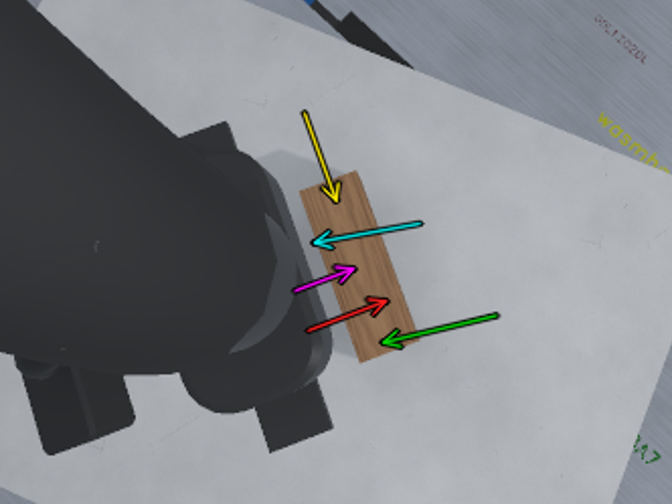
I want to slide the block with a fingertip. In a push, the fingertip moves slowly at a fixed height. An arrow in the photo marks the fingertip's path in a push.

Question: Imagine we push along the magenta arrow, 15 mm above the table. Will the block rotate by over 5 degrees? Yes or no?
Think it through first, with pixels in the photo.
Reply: The push goes from (294, 290) to (353, 269).
In the photo, it goes mostly right.
The center of mass is at (360, 266).
The push's line passes through the center of mass.
Pushing right, through the center of mass, slides it with almost no turn.
Answer: No
